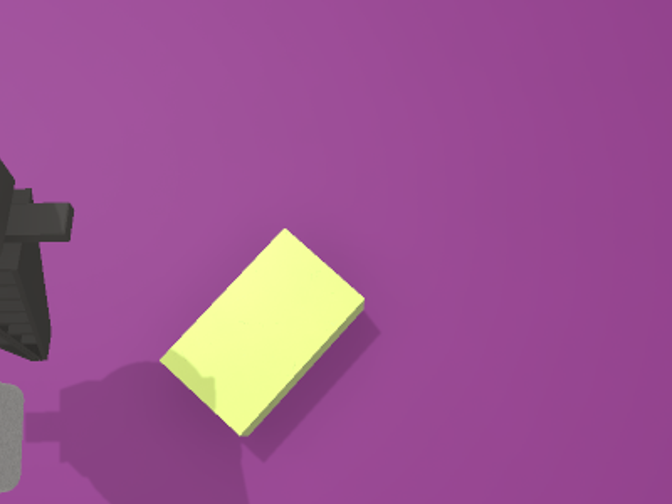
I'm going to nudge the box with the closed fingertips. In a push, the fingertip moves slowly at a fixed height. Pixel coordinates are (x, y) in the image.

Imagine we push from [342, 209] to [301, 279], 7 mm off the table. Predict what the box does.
It slides along with almost no turn.
